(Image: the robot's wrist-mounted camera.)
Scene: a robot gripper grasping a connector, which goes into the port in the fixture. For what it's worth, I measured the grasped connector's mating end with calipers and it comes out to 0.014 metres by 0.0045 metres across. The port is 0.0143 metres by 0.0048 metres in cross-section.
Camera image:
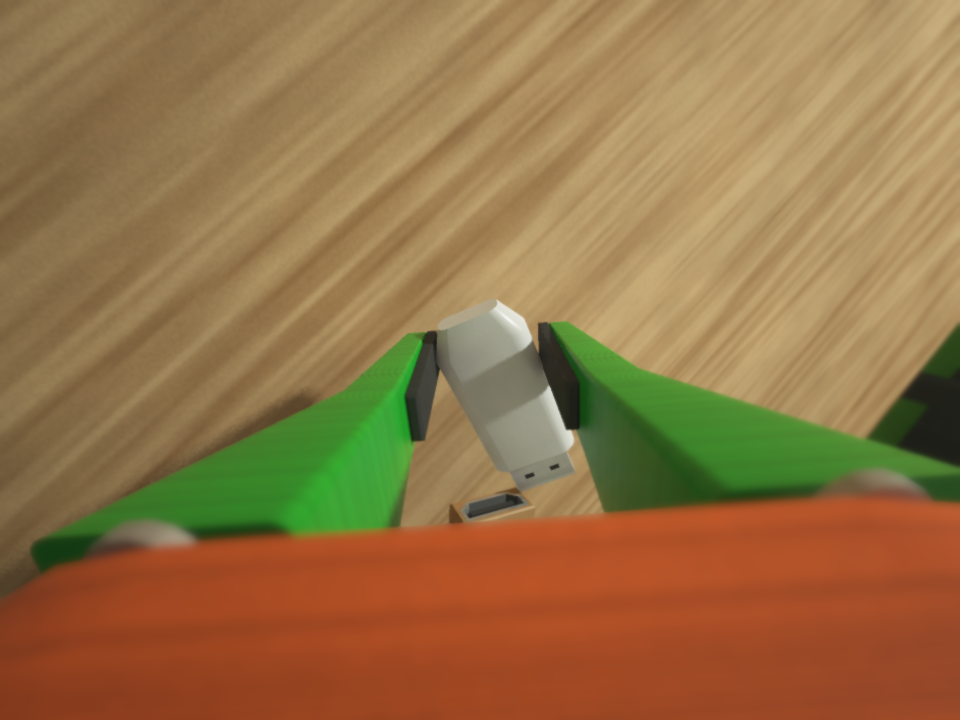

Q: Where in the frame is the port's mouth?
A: (492, 504)
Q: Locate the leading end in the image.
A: (546, 476)
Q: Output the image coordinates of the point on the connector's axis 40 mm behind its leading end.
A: (480, 342)
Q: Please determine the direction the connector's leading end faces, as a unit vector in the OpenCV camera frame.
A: [0.39, 0.80, 0.46]
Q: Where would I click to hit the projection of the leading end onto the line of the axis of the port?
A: (493, 488)
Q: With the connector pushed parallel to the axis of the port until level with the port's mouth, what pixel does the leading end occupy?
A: (544, 492)
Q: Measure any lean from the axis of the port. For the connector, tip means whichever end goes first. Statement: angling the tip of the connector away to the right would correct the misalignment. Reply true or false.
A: false
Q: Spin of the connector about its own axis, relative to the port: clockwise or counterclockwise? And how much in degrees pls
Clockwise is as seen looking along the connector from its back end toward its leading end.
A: Clockwise, 26°
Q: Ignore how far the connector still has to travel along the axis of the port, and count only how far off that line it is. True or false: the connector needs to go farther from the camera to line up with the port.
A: False
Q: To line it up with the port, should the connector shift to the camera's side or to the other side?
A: the camera's side
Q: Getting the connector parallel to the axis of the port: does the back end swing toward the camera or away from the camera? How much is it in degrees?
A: Away, 16°
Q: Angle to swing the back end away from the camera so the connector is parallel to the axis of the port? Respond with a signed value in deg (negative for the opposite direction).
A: 16
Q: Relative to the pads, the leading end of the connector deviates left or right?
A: Right
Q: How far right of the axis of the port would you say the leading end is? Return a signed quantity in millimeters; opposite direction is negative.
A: 12.0
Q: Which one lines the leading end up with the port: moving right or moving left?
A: Left
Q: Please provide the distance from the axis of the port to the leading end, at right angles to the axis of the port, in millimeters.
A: 14.1 mm
